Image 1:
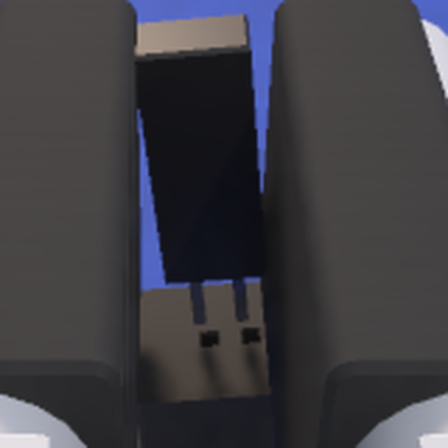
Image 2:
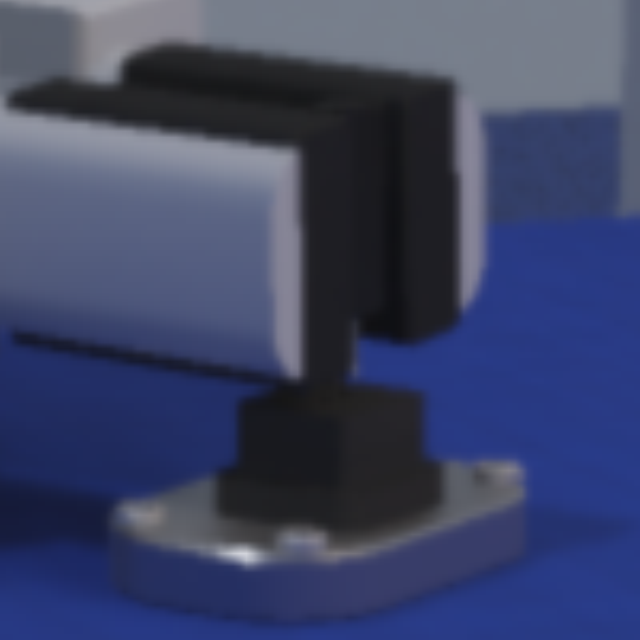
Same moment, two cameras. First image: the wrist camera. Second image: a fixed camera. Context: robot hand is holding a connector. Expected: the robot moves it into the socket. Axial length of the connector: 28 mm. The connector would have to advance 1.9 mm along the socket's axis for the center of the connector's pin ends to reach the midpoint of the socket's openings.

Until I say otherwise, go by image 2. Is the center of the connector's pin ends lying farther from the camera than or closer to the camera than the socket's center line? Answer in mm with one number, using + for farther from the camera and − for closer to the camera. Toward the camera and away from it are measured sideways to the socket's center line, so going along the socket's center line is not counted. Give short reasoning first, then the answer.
Image 2: tip at (340, 378), socket at (332, 396)
Image 1: tip at (221, 318), socket at (230, 337)
Let g be the gap along the axis, d the offset away from image 2's camera, and s the offset to the right in image 2
s ≈ 0.7 mm
In image 2 it looks 1.9 mm out along the axis: 0.98 g + 0.2 d = 1.9
In image 1 it looks -0.7 mm across the axis (right is positive): -0.84 d - 0.54 s = -0.7
Solving: g = 1.9 mm, d = 0.4 mm
=> +0.4

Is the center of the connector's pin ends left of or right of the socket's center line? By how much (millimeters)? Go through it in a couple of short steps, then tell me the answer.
Tip at (340, 378), socket at (332, 396)
Gap along the axis ≈ 1.9 mm
Pushed straight in, it lands at (339, 396)
Its miss has a component of 7.5 px right
Scale that way ≈ 9.97 px/mm
Offset = 7.5 / 9.97 = 0.8 mm
=> Right, 0.8 mm

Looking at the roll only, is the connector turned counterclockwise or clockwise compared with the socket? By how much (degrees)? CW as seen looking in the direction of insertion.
Clockwise, 2 deg

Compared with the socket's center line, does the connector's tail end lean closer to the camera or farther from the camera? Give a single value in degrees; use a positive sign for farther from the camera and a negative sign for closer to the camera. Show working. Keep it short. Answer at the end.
If it were straight, the connector would be seen about 78° from end-on
It's seen about 80° from end-on
Its tail end leans 80 - 78 = 2° farther from the camera, so its tip points closer to the camera
=> +2
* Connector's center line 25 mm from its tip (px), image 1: (194, 69)
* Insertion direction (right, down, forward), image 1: [0.08, 0.77, 0.63]
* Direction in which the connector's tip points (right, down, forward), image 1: [0.10, 0.76, 0.64]
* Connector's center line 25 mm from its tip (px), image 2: (346, 130)
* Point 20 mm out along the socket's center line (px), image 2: (336, 199)
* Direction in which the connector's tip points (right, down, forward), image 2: [-0.02, 1.00, 0.04]
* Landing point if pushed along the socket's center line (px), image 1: (222, 333)

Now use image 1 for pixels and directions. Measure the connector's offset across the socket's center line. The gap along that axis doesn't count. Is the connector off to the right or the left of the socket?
It's off to the left.

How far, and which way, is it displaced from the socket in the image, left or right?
0.7 mm left
